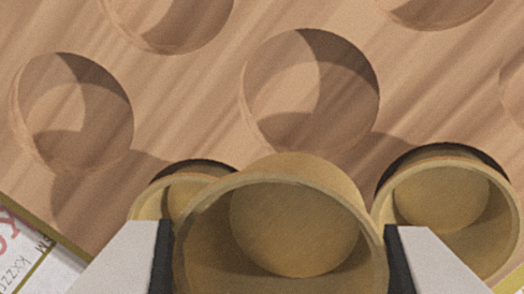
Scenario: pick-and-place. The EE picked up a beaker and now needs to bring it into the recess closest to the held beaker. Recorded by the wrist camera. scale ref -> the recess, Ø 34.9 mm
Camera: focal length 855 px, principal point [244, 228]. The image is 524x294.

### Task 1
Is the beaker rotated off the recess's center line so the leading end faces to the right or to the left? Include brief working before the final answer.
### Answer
Leading end at [294, 218]
20 mm back along its center line: [276, 271]
If it were straight, that would be at [281, 274]
The difference has a component of 5.4 px to the left
At about 6.12 px/mm, that's 5.4 / 6.12 = 0.9 mm
Its tail end leans asin(0.9 / 20) = 3° that way, so its leading end points to the right
Answer: right
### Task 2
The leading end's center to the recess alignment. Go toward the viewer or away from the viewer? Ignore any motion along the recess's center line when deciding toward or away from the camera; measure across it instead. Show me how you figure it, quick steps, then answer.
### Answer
Leading end at [294, 218], recess at [307, 98]
Gap along the axis ≈ 60.0 mm
Pushed straight in, it lands at [320, 104]
Its miss has a component of 3.2 px away from the viewer
Scale that way ≈ 3.88 px/mm
Offset = 3.2 / 3.88 = 0.8 mm
Answer: toward
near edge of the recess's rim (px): [324, 30]
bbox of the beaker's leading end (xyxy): [225, 152, 365, 279]
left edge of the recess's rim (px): [238, 81]
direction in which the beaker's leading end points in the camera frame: [0.20, -0.45, 0.87]
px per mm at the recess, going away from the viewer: 3.9
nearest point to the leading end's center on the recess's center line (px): [277, 209]
